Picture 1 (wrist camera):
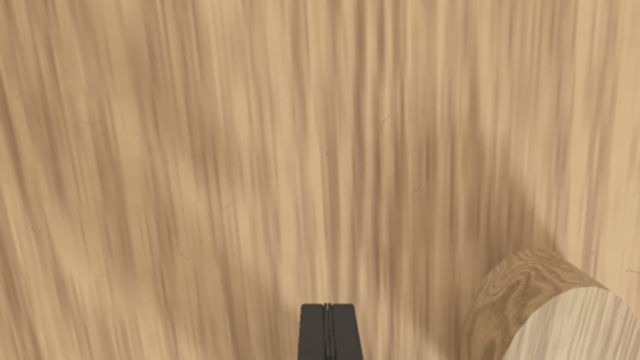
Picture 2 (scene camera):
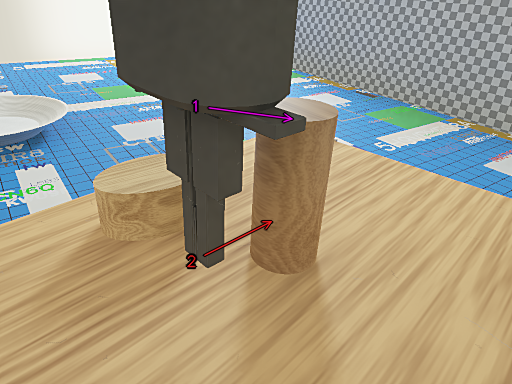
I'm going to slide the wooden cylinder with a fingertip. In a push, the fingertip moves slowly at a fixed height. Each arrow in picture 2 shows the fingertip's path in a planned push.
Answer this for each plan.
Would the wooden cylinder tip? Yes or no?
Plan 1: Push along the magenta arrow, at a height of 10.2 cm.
Yes
